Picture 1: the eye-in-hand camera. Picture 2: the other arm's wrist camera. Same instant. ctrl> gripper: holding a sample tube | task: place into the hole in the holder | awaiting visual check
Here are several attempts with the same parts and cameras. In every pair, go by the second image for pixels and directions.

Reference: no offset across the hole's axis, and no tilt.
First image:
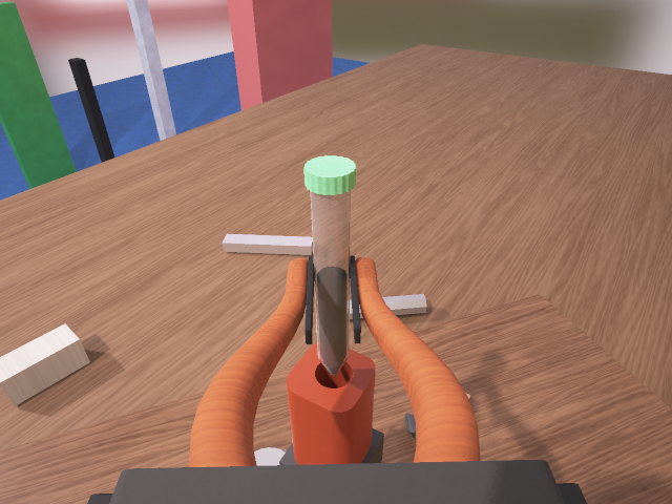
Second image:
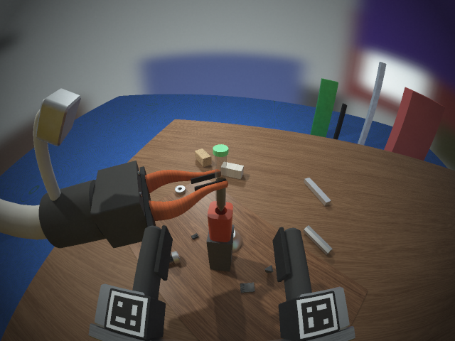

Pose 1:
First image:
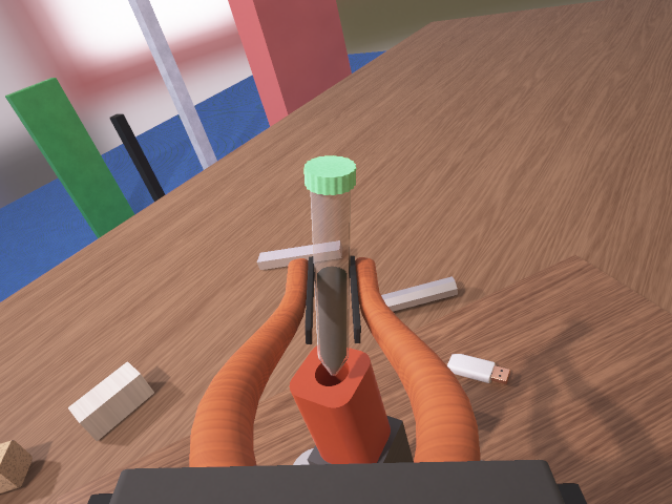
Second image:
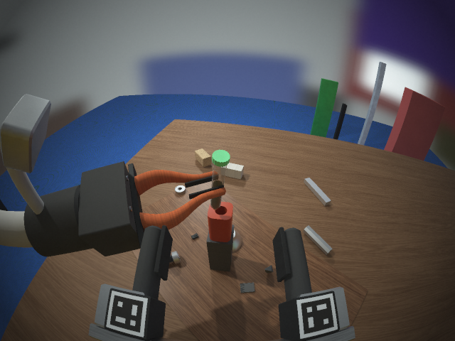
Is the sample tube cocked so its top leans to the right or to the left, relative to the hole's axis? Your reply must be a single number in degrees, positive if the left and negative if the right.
-4.7
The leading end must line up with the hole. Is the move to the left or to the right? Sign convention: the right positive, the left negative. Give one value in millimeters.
7.8
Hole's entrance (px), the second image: [221, 210]
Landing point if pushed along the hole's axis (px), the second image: [215, 214]
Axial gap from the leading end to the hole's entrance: 10.3 mm

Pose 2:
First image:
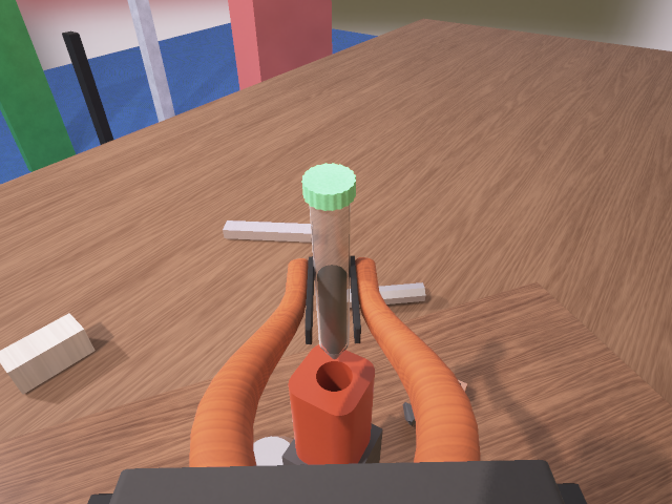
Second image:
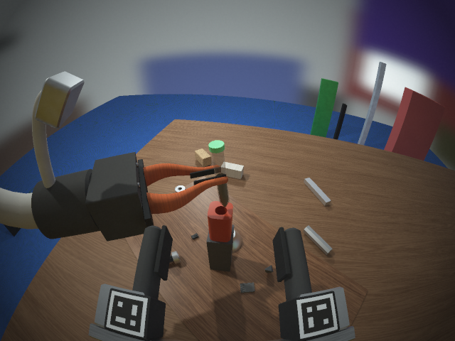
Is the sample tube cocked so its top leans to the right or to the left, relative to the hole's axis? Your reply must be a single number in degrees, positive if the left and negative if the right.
5.9
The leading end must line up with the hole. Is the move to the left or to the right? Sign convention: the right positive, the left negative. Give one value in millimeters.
-5.5
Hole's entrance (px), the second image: [221, 210]
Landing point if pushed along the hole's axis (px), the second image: [225, 209]
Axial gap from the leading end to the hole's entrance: 6.0 mm

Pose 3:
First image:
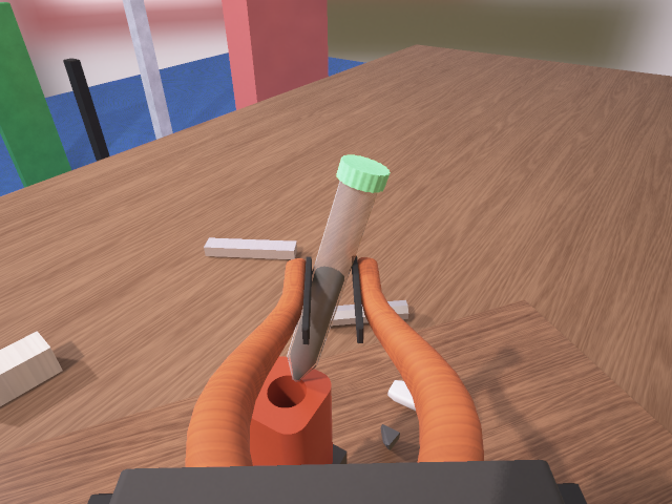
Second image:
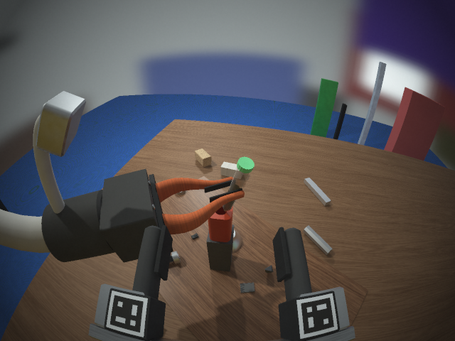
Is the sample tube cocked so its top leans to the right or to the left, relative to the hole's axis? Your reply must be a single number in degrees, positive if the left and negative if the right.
-11.4
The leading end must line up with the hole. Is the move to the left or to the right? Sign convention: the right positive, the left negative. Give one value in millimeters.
-5.6
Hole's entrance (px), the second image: [221, 210]
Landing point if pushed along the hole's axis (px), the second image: [225, 211]
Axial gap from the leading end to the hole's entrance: 1.7 mm

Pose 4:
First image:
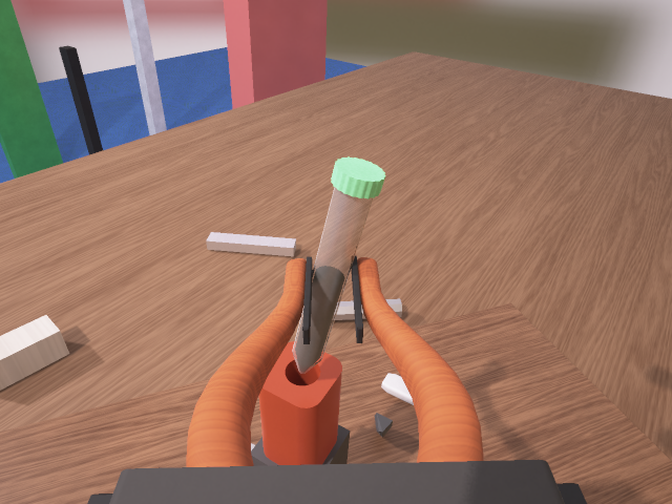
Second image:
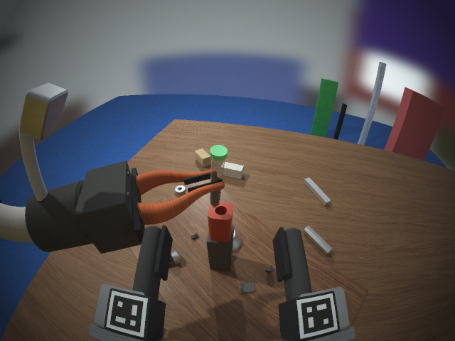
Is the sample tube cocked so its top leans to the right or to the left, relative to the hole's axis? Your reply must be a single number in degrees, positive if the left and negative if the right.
-3.9
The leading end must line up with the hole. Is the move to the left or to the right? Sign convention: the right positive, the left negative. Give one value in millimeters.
8.5
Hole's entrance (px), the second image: [221, 210]
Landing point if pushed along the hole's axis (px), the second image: [214, 212]
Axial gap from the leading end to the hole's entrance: 11.1 mm

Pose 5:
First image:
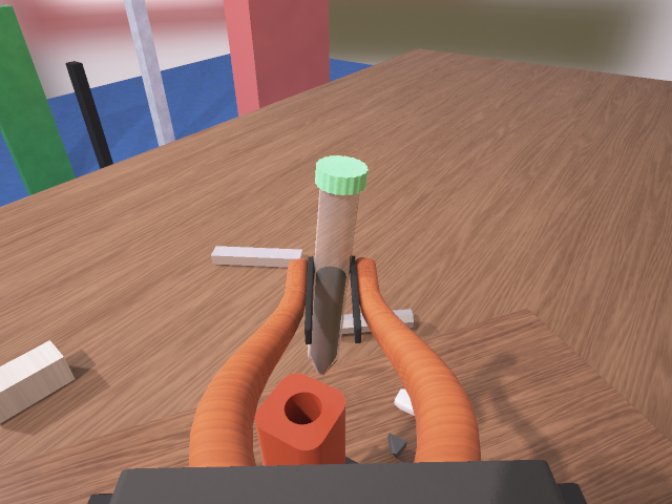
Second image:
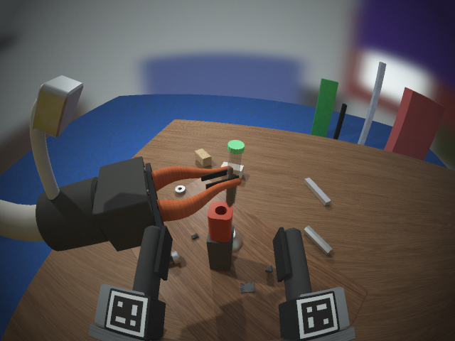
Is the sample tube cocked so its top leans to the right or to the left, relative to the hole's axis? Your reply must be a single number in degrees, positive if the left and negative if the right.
-2.4
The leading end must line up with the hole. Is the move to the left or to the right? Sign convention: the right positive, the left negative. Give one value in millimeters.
-11.0
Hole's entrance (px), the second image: [221, 210]
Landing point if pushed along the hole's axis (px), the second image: [229, 212]
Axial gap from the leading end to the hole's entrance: 11.5 mm
